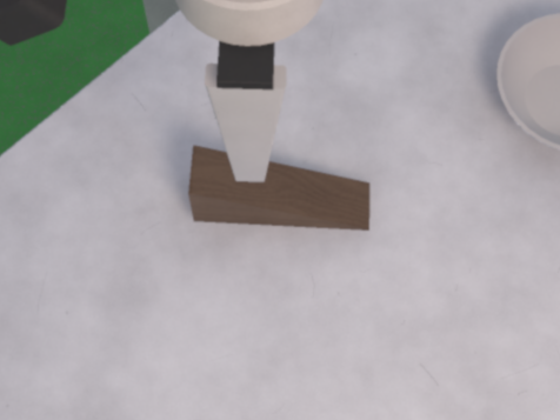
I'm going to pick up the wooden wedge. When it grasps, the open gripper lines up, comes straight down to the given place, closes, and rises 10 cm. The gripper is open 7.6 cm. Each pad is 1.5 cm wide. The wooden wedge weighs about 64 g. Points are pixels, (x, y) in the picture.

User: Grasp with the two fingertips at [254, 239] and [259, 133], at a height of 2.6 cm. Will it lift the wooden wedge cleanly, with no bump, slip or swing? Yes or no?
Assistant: Yes
